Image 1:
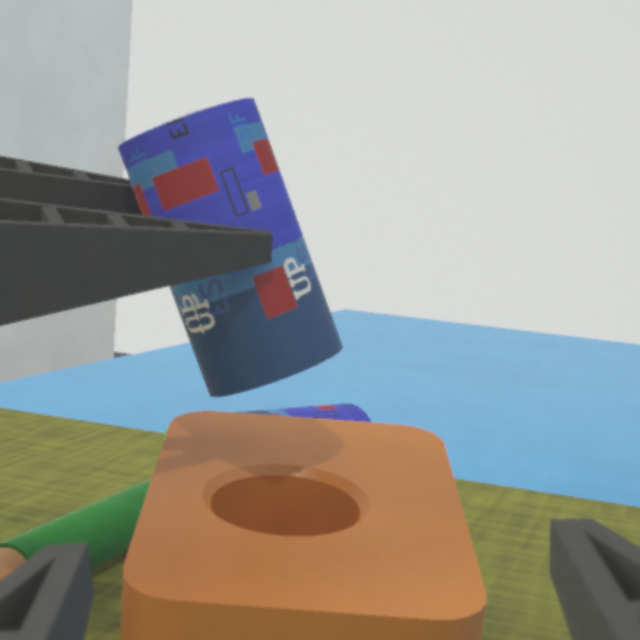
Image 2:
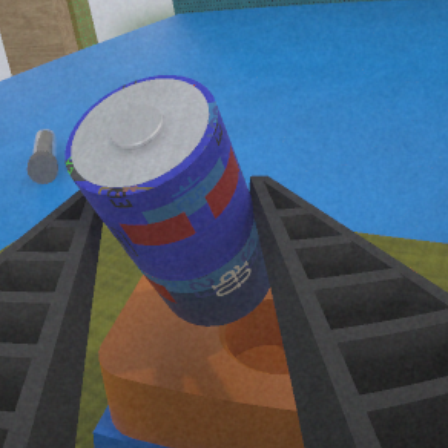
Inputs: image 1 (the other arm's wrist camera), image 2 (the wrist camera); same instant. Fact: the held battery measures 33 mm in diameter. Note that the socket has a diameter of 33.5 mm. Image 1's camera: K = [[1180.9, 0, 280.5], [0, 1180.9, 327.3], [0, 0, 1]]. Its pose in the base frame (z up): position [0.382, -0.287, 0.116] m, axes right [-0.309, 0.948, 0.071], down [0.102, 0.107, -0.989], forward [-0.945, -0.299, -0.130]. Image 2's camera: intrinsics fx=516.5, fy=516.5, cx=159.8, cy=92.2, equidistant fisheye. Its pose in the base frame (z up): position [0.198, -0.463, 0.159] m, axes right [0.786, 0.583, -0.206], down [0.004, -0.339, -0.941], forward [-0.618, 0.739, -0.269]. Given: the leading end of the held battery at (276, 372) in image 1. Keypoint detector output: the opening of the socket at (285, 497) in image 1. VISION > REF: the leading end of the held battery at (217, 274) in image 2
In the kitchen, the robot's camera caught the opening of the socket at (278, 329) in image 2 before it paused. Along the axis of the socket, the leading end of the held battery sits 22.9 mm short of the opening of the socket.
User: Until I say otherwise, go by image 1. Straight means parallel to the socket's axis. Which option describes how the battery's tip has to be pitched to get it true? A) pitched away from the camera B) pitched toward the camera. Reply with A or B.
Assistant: A
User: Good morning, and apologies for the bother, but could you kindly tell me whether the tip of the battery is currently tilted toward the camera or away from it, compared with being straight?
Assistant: Toward
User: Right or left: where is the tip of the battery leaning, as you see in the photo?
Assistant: right
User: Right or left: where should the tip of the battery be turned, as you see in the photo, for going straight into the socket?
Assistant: left
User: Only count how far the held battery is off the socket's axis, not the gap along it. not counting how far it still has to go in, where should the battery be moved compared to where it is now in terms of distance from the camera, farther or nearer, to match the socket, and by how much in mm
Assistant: nearer, 18.8 mm
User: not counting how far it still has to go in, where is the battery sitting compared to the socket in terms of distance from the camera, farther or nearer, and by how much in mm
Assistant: farther, 18.8 mm
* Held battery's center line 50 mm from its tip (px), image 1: (202, 167)
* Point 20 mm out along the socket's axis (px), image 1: (292, 413)
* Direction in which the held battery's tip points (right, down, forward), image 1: [0.34, 0.94, 0.10]
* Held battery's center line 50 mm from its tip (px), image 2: (156, 163)
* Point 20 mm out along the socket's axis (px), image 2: (283, 281)
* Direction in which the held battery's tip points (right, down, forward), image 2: [0.34, 0.73, 0.60]
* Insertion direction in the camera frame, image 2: [0.06, 0.94, 0.32]
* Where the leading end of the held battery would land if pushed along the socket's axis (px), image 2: (216, 329)
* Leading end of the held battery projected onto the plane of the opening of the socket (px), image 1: (270, 463)
